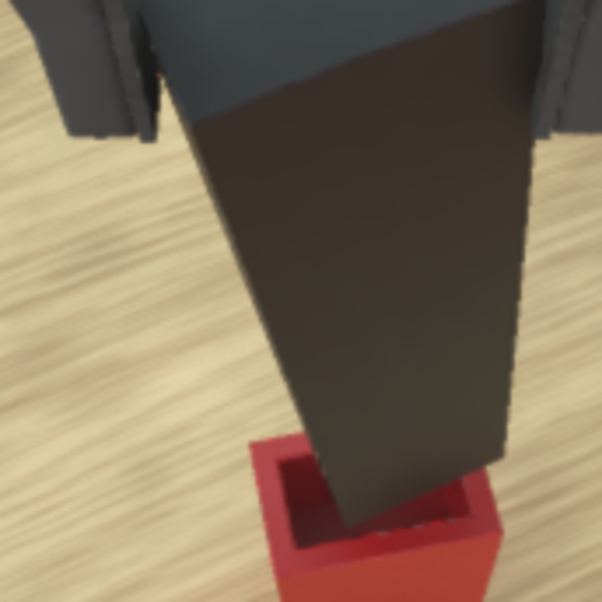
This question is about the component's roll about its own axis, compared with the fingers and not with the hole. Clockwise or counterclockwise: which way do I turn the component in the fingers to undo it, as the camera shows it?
clockwise
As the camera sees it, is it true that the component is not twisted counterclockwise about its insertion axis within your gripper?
No
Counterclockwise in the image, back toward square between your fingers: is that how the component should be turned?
No
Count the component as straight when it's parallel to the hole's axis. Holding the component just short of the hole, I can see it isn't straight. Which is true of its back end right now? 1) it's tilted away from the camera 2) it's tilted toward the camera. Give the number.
2
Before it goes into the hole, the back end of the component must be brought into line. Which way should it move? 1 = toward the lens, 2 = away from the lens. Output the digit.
2
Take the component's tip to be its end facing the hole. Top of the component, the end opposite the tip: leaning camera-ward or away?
Camera-ward
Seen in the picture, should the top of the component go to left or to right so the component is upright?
right
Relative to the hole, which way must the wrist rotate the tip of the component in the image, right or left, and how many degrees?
Left, 4 degrees
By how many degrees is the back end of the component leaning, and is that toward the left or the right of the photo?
4°, toward the left.
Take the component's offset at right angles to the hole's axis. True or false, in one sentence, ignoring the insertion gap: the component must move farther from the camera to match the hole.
False, it must not move farther from the camera.
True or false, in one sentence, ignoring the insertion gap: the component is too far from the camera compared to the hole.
True, it is too far from the camera.
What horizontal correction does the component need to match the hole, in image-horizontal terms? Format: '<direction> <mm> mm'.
left 7 mm
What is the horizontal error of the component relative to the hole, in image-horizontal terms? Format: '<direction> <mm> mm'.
right 7 mm
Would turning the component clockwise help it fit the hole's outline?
Yes.
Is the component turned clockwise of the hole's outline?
No.
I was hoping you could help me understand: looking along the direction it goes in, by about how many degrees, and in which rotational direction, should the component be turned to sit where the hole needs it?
11° clockwise
